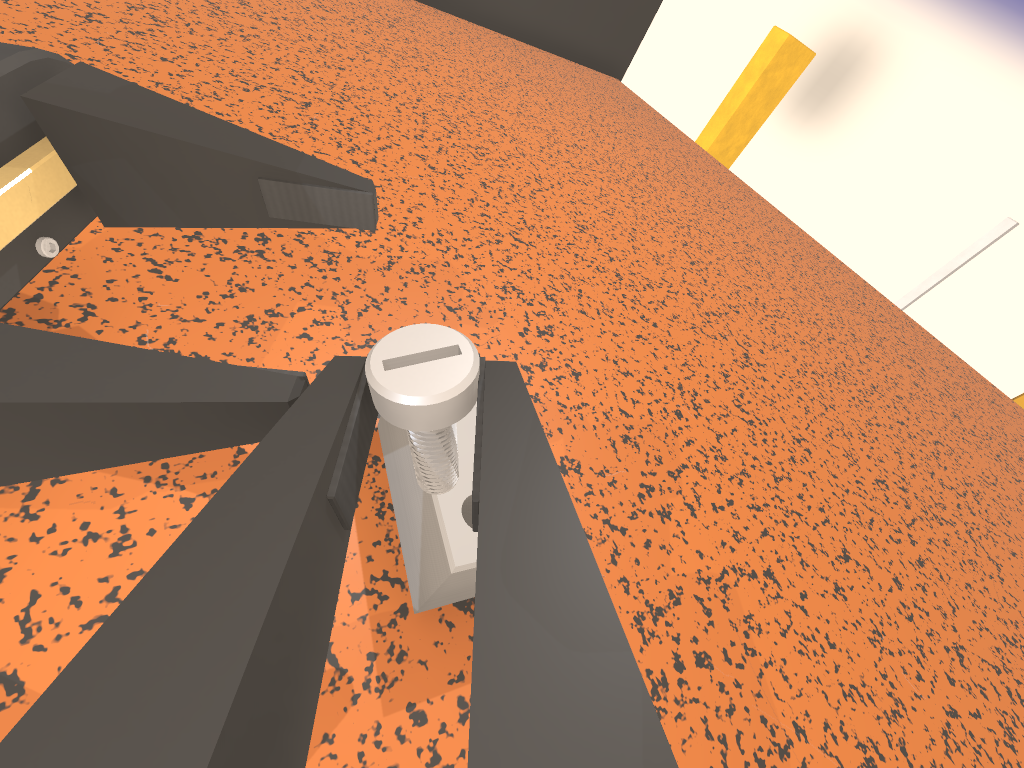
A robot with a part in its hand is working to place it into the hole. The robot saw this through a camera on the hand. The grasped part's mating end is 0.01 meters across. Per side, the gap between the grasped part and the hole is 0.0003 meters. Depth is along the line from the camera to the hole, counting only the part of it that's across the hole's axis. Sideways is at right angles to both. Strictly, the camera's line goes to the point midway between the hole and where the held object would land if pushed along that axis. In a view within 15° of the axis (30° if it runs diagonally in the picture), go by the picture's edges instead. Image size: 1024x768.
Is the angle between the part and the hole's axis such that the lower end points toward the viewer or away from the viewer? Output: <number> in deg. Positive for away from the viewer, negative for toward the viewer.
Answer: 10
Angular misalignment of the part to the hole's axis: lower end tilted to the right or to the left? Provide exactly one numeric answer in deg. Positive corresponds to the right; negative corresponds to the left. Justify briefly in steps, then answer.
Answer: Lower end at [438, 476]
30 mm back along its center line: [427, 393]
If it were straight, that would be at [483, 399]
The difference has a component of 47.3 px to the left
At about 5.38 px/mm, that's 47.3 / 5.38 = 8.8 mm
Its top leans asin(8.8 / 30) = 17° that way, so its lower end points to the right
So: 17
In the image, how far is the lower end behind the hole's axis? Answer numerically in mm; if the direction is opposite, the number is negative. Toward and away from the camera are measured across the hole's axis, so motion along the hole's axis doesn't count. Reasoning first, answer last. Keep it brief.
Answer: Lower end at [438, 476], hole at [480, 512]
Gap along the axis ≈ 15.3 mm
Pushed straight in, it lands at [421, 504]
Its miss has a component of 29.1 px toward the viewer
Scale that way ≈ 3.46 px/mm
Offset = 29.1 / 3.46 = 8.4 mm
So: -8.4
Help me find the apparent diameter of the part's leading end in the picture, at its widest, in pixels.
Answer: 42 px
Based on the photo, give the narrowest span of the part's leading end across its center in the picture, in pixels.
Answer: 36 px
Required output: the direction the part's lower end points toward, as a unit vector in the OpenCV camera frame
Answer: [-0.05, 0.66, 0.75]
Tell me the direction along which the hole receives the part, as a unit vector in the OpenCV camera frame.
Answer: [-0.39, 0.62, 0.68]
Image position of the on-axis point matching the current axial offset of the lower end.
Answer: [502, 485]
